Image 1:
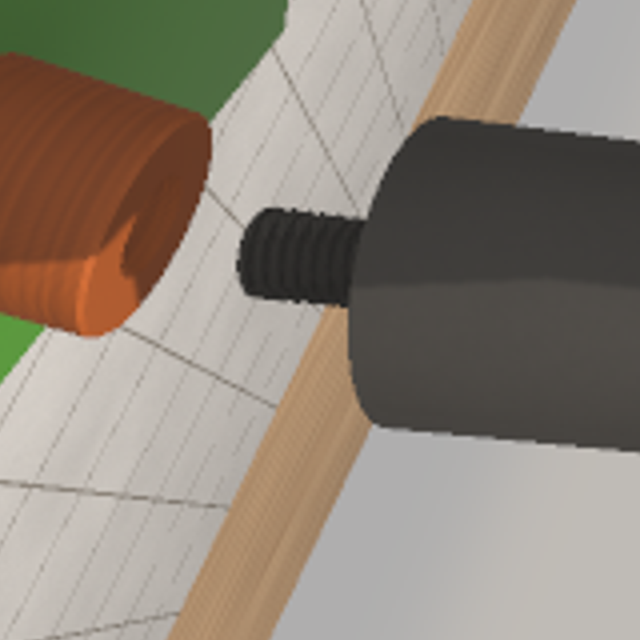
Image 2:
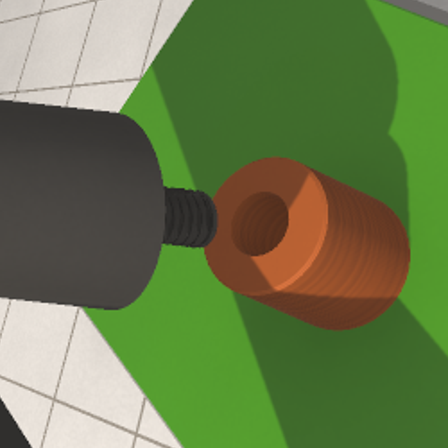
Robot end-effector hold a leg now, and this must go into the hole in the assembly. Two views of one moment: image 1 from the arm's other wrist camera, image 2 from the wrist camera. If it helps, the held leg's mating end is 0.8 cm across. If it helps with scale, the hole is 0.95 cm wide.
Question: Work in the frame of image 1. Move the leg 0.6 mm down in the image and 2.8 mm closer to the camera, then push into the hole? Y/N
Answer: No. That move goes the wrong way. Swing the leg's tail end 11 degrees down in the image and 14 degrees farther from the camera, pivoting on its leading end. Shift the leg 0.6 mm down in the image and 2.8 mm farther from the camera. Then slide it straight in.
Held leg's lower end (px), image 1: [260, 252]
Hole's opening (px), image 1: [152, 225]
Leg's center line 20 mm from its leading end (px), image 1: [501, 279]
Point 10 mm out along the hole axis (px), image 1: [276, 264]
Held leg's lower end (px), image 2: [200, 219]
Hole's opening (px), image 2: [258, 223]
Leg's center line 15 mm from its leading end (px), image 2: [96, 207]
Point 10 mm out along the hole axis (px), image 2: [201, 197]
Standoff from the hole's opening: 9.1 mm
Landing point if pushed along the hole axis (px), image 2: [253, 242]
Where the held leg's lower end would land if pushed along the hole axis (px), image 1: [145, 216]

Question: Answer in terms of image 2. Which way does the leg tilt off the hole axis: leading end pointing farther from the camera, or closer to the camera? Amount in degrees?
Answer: 5 degrees closer

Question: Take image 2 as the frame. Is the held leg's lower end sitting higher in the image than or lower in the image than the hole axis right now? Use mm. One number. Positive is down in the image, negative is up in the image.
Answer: +2.8

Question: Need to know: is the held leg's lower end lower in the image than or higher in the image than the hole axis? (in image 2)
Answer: Lower
